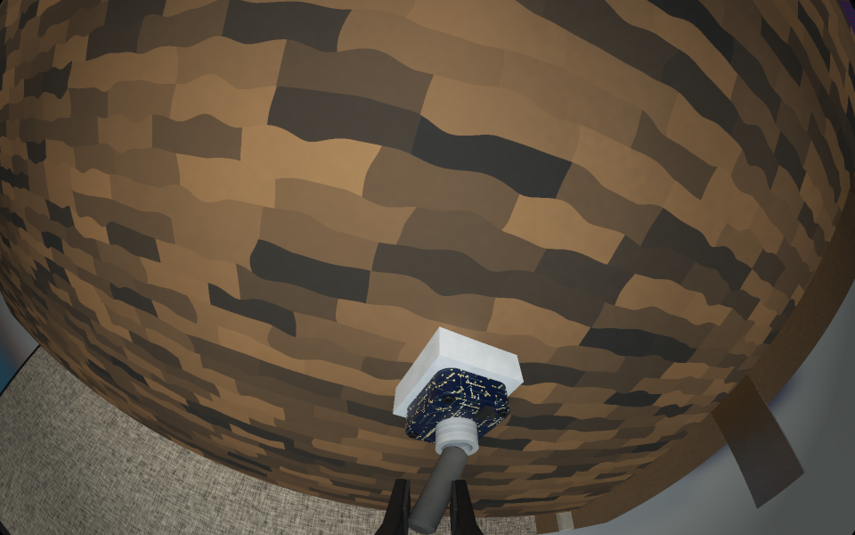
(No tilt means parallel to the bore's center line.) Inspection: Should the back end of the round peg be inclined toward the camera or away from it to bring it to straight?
The back end should be inclined 10.2° away from the camera.
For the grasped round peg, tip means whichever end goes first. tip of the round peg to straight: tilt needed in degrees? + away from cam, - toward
-10.2°
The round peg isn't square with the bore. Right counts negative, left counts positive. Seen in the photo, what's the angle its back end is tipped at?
20.7°
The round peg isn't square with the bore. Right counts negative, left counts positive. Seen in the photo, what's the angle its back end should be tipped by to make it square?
-20.7°
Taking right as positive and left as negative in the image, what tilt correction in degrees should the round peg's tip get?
-20.7°
